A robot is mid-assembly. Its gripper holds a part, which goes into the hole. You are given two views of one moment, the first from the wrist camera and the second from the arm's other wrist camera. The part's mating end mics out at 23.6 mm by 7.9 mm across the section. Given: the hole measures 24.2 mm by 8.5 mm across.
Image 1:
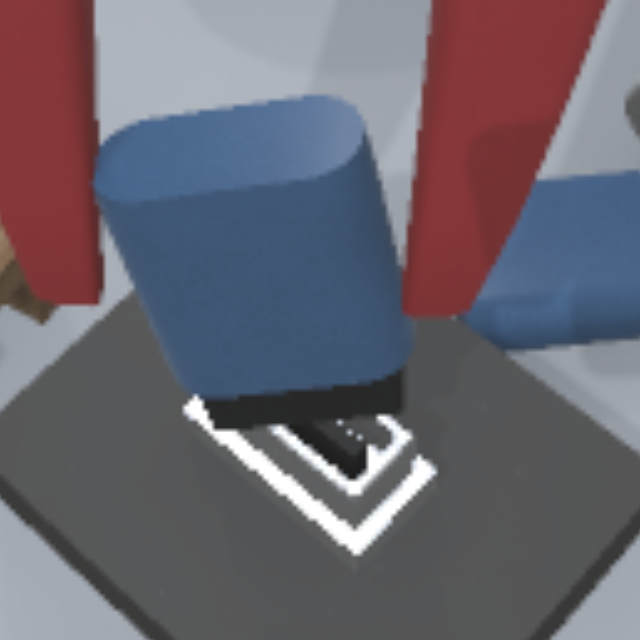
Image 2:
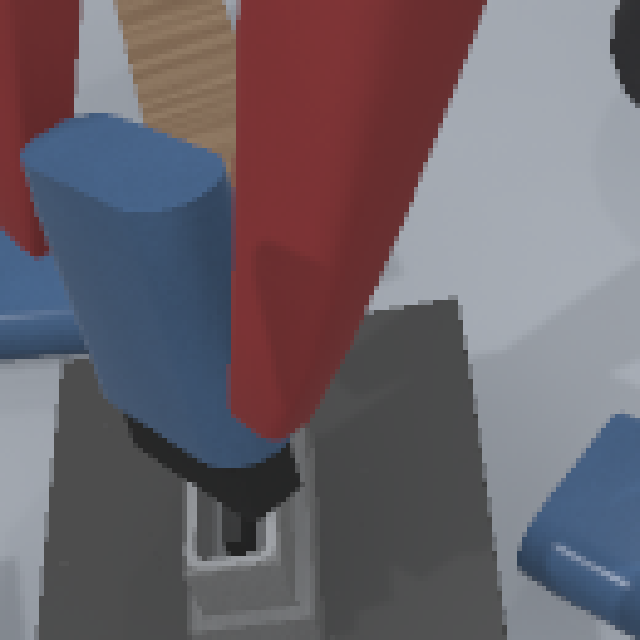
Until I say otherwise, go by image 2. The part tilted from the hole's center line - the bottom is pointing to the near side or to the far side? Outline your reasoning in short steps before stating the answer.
If it were straight, the part would be seen about 39° from end-on
It's seen about 50° from end-on
Its back end leans 50 - 39 = 11° to the far side, so its bottom points to the near side
Answer: Near side
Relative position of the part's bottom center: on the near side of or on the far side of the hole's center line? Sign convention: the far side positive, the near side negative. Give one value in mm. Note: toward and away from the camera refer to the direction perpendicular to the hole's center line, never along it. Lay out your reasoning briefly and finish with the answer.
Image 2: bottom at (215, 464), hole at (230, 473)
Image 1: bottom at (308, 397), hole at (303, 402)
Let g be the gap along the axis, d the offset away from image 2's camera, and s the offset to the right in image 2
s ≈ -1.3 mm
In image 2 it looks 1.6 mm out along the axis: 0.62 g + 0.79 d = 1.6
In image 1 it looks 0.7 mm across the axis (right is positive): -0.86 d + 0.51 s = 0.7
Solving: g = 4.6 mm, d = -1.6 mm
Answer: -1.6
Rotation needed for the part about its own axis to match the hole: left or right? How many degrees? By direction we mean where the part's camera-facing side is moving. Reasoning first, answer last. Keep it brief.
Across its bottom, its midline runs from (190, 483) to (240, 446)
Matched to the hole, that would run from (183, 469) to (248, 460)
So it's rolled about 43° right
Answer: Left, 43°
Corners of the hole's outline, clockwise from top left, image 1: (210, 368), (257, 324), (399, 436), (353, 484)
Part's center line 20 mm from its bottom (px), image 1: (272, 291)
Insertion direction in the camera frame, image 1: [0.05, 0.52, 0.85]
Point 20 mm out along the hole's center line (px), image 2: (188, 369)
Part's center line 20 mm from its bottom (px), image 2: (172, 331)
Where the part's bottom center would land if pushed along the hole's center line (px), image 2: (224, 486)
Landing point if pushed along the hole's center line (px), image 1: (310, 415)
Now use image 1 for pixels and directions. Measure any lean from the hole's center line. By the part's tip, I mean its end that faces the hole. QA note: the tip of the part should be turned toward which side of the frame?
Left
